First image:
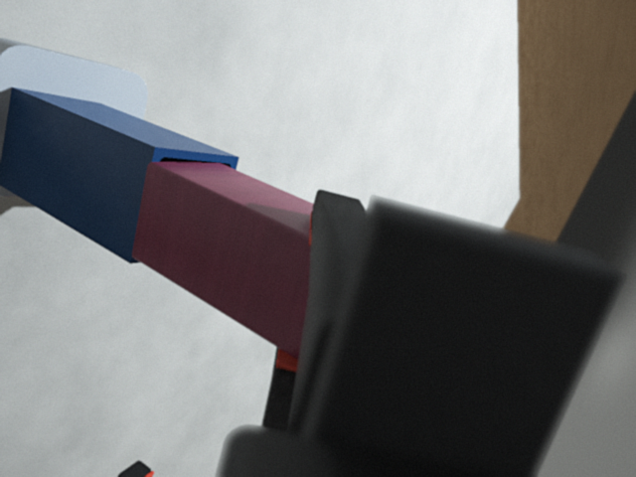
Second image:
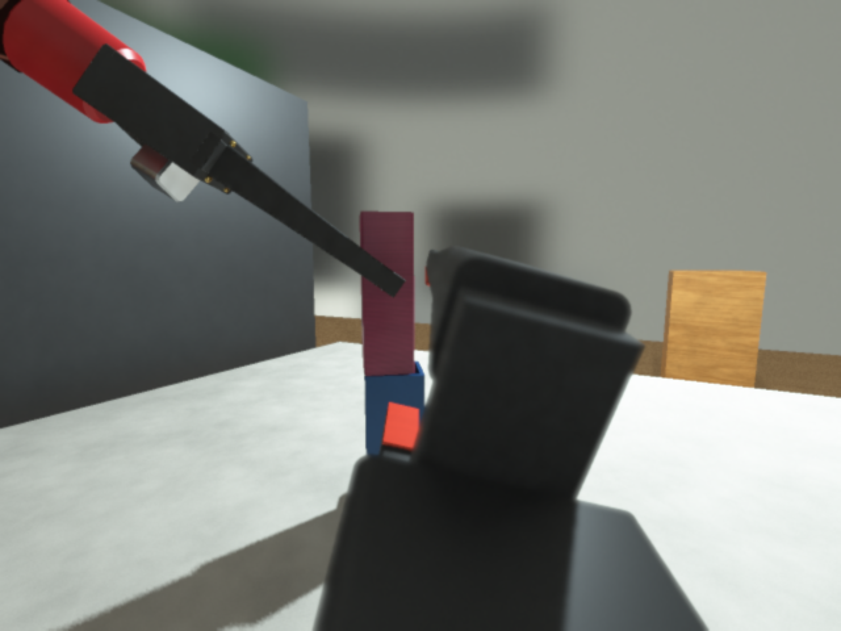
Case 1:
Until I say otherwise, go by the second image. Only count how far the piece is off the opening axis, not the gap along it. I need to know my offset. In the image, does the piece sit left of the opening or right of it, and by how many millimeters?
Left of it, 4.1 mm
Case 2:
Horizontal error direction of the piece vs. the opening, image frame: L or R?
L
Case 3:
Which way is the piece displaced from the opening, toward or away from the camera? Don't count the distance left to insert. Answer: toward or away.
toward
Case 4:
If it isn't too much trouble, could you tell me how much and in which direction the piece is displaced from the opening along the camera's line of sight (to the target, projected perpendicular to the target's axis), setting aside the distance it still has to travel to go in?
0.7 mm toward the camera
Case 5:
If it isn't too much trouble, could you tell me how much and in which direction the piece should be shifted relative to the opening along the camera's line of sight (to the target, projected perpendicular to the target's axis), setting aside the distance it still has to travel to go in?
0.7 mm away from the camera
